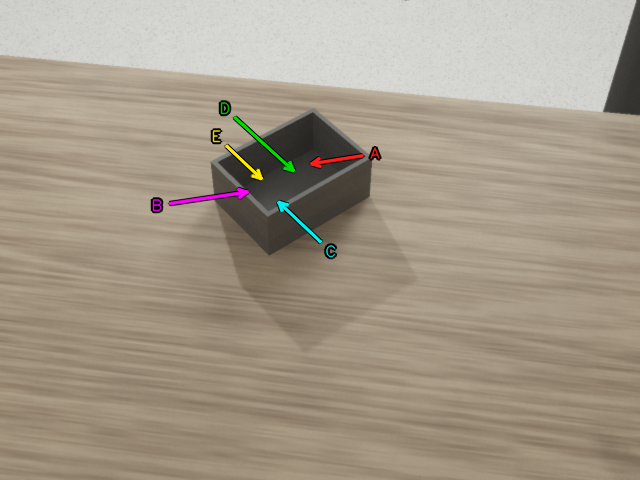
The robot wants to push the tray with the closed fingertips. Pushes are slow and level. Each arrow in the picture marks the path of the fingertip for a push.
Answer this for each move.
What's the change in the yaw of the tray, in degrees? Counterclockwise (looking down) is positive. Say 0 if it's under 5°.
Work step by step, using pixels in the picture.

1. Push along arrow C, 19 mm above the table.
Center of mass: (292, 183)
Path: (320, 241) to (278, 202)
Looking along the push, its line passes 22 mm left of the center of mass.
Pushing on the left turns it clockwise.
Answer: -30
